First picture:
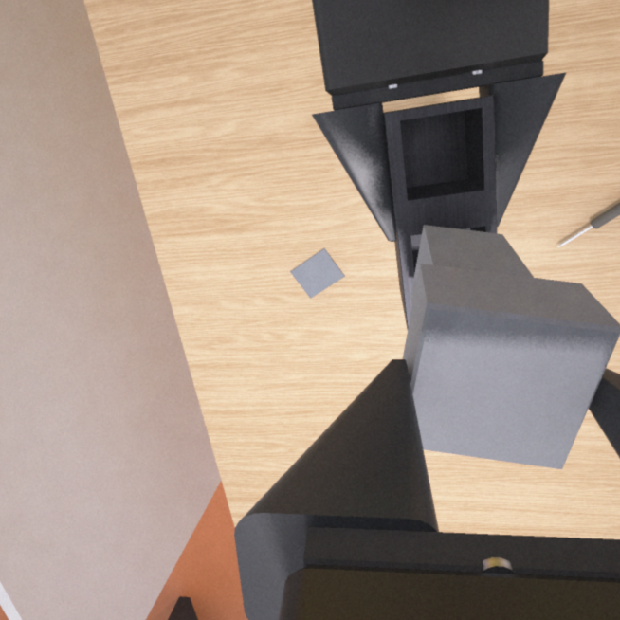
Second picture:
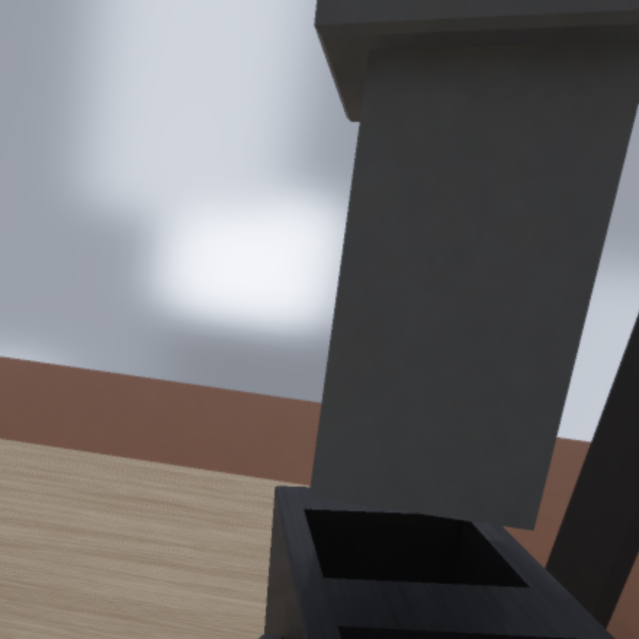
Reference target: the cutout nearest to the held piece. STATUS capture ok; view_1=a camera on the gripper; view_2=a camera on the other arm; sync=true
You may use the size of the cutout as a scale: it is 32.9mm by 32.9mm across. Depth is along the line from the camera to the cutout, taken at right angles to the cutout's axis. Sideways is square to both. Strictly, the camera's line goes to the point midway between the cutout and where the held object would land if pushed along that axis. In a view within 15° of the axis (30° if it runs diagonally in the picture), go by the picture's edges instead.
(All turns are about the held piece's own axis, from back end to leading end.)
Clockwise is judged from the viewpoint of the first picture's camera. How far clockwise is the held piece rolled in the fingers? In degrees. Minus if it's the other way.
6
